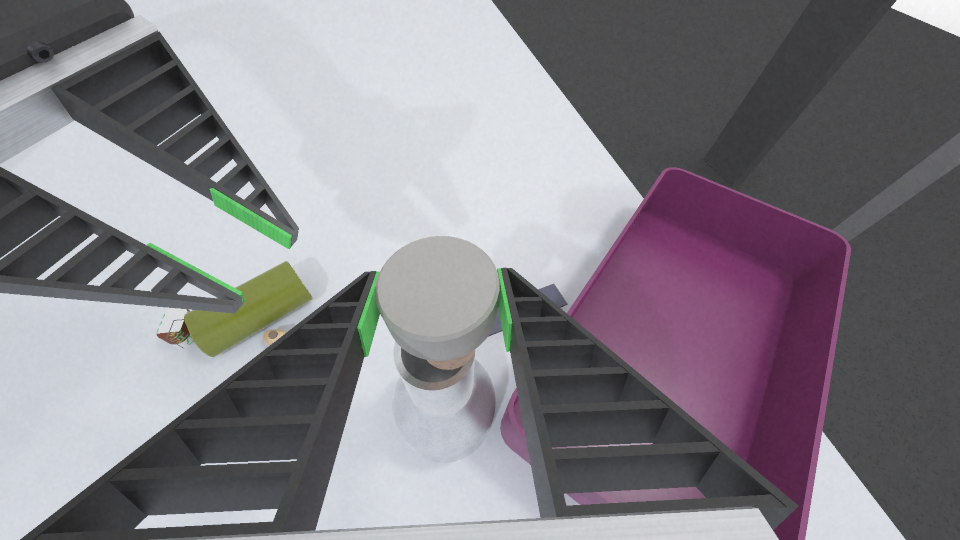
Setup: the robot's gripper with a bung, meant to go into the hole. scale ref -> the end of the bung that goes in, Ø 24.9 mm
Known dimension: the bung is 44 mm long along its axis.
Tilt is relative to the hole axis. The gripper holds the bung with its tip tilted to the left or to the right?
The tip is tilted to the right.
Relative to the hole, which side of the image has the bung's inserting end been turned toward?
Right
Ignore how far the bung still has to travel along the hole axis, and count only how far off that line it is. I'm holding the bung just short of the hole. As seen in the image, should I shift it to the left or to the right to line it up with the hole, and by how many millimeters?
To the left, 6 mm
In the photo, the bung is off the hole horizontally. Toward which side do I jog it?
The left side
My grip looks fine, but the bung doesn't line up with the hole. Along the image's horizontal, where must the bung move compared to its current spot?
To the left of it.
